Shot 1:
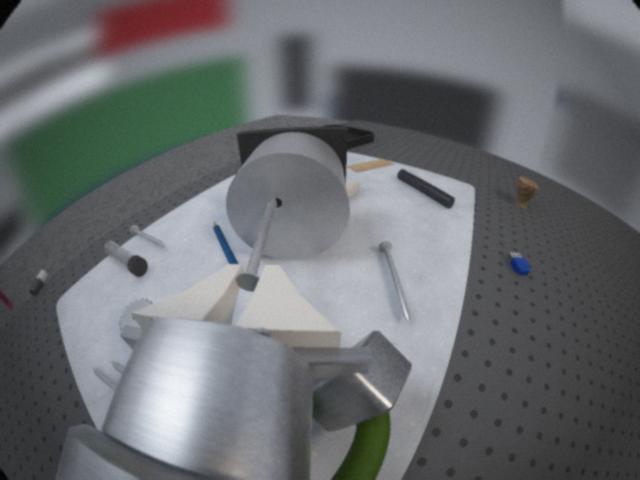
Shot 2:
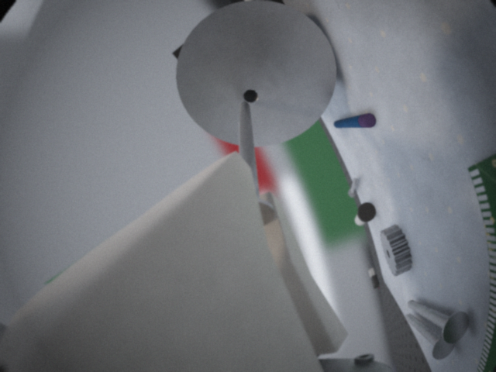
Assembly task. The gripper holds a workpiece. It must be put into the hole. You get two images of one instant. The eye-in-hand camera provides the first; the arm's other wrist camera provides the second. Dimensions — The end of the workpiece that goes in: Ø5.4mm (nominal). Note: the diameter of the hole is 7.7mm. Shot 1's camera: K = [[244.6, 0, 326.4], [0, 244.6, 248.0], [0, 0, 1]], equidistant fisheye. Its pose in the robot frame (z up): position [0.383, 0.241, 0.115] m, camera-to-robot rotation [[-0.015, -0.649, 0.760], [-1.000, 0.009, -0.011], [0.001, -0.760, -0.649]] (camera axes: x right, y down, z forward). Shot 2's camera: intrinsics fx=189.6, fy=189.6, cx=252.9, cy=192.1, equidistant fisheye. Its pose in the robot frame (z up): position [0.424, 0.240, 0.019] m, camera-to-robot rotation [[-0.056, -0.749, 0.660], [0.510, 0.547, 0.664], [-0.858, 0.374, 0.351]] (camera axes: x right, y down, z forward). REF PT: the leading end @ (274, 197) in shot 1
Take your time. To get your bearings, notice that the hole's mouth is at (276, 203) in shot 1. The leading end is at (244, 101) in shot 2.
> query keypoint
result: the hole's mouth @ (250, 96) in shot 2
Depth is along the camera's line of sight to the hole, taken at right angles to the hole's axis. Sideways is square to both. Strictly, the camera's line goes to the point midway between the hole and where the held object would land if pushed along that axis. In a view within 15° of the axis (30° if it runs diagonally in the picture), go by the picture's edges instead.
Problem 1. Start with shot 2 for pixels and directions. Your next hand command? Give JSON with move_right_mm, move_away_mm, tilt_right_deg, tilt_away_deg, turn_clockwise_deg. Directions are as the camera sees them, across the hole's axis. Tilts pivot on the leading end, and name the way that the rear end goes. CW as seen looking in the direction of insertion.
{"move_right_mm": 3.7, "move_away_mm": -2.7, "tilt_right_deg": 0, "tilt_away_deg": 0, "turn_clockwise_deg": 0}
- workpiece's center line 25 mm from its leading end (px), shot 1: (267, 218)
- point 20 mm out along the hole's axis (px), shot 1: (271, 219)
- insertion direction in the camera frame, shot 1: [-0.01, -0.65, 0.76]
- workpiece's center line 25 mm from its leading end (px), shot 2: (245, 121)
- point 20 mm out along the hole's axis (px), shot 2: (252, 110)
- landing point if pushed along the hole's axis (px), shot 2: (244, 101)
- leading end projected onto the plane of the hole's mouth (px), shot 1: (274, 197)
